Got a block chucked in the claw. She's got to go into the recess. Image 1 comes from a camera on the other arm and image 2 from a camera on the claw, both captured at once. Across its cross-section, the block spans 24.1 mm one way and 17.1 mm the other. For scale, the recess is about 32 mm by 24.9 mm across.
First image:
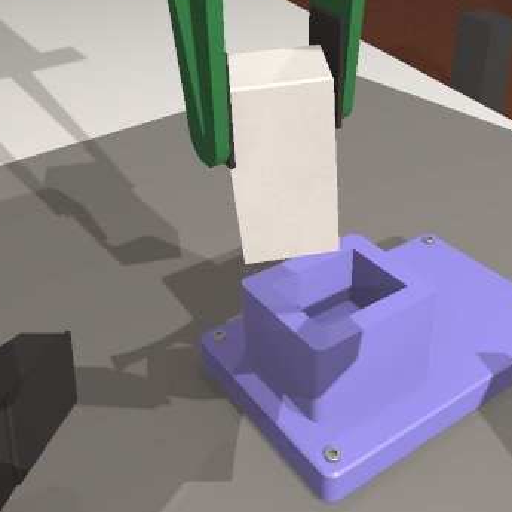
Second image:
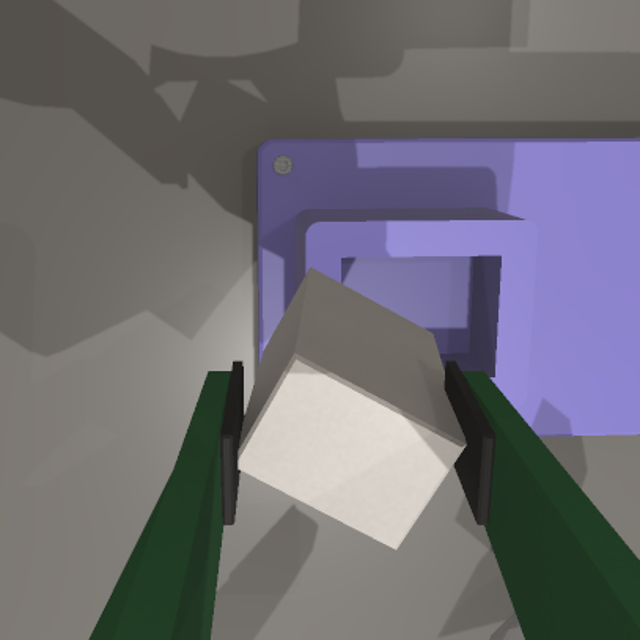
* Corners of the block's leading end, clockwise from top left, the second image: (311, 270), (428, 333), (382, 408), (267, 348)
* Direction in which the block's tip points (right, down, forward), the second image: [0.06, -0.32, 0.95]
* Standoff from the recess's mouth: 0.023 m
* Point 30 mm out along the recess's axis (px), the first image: (343, 196)
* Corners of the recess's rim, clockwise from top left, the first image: (270, 284), (353, 248), (408, 286), (322, 328)
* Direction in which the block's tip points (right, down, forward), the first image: [0.05, 0.76, 0.65]
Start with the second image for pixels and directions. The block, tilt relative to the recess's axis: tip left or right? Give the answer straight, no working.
Right
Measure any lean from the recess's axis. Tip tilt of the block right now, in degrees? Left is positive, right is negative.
-7°
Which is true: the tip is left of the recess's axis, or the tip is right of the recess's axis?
Left
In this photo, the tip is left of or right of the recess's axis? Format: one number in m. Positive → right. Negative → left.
-0.018
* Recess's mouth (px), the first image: (339, 285)
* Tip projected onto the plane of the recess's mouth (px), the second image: (332, 314)
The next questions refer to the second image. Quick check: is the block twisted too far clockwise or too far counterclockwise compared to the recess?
clockwise
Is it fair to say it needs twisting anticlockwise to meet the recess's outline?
Yes
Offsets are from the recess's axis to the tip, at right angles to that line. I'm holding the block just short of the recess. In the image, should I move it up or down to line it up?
down
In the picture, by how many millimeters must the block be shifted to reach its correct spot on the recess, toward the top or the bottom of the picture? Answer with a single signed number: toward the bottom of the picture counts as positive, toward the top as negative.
+1 mm
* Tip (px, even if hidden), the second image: (347, 341)
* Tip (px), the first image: (288, 237)
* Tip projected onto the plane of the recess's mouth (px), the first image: (288, 305)
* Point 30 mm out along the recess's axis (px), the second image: (456, 354)
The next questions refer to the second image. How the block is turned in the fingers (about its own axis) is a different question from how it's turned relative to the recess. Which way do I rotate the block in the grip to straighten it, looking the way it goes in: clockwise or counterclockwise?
counterclockwise
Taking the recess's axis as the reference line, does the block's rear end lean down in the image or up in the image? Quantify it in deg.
Down, 4 degrees
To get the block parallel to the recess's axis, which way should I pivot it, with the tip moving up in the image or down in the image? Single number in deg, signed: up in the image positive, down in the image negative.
-4
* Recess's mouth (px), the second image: (419, 318)
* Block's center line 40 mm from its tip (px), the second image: (347, 429)
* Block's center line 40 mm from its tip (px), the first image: (275, 102)
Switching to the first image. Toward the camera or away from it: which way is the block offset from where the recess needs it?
Toward
